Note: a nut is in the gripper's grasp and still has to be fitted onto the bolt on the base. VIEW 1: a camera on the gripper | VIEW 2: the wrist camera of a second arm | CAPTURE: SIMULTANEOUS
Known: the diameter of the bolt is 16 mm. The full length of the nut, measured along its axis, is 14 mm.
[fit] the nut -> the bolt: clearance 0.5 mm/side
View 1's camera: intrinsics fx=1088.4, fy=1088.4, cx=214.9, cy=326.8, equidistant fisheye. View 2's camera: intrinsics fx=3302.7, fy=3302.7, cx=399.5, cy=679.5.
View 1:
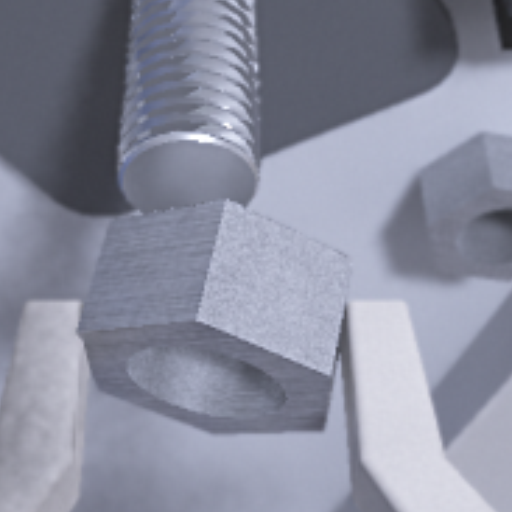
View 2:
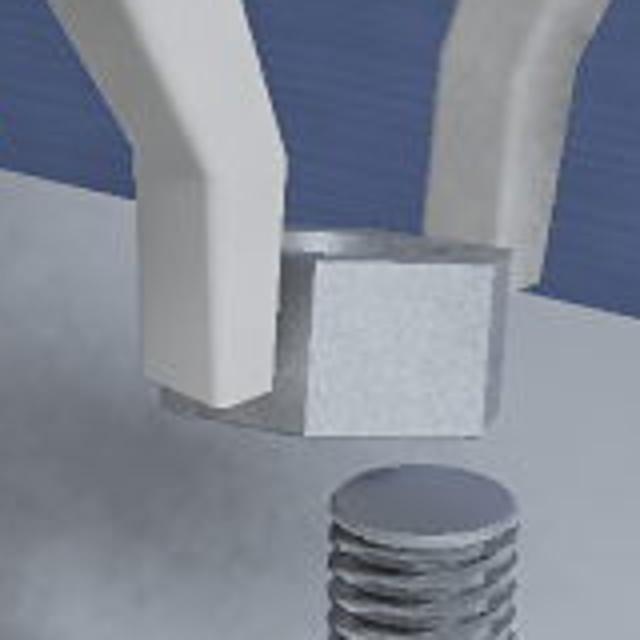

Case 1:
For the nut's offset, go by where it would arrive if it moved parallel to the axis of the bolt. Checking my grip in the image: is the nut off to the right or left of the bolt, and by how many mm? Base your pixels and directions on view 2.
Left, 7.6 mm
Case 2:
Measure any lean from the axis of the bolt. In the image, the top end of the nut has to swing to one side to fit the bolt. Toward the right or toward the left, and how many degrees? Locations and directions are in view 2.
Toward the left, 3°
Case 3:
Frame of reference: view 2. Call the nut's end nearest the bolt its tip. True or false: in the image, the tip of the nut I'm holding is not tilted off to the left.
False
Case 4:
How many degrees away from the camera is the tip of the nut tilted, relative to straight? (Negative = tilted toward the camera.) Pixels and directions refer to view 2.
-14°
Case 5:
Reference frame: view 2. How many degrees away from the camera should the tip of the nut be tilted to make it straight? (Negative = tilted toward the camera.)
14°
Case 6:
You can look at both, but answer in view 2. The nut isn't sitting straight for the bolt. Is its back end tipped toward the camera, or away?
Away
